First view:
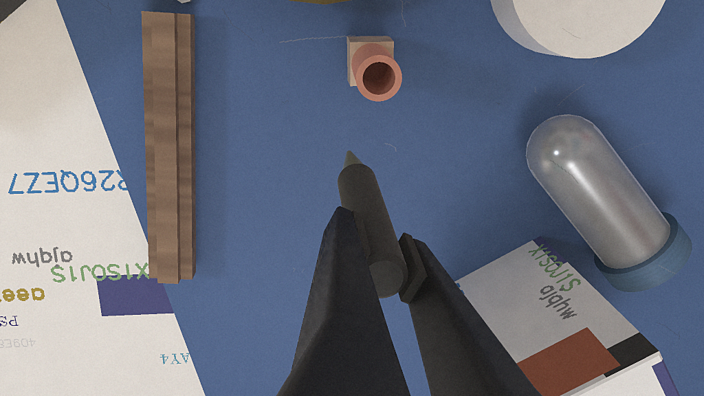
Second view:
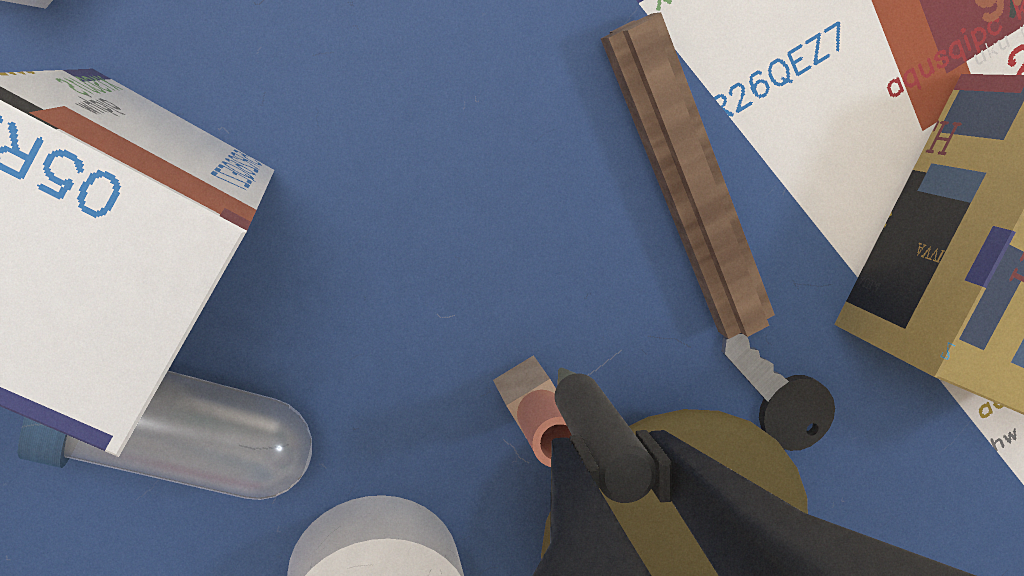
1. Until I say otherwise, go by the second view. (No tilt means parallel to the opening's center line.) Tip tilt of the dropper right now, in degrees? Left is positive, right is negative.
-3.0°
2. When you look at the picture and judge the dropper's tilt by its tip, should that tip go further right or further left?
The tip should go further left.
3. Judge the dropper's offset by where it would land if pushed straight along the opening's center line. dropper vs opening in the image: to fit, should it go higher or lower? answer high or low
low
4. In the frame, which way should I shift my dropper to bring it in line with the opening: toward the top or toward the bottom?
bottom
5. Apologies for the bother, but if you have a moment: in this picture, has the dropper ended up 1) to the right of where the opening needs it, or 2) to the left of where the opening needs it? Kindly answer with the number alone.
2
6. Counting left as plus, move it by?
-1.5 mm
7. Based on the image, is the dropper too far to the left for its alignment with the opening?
Yes
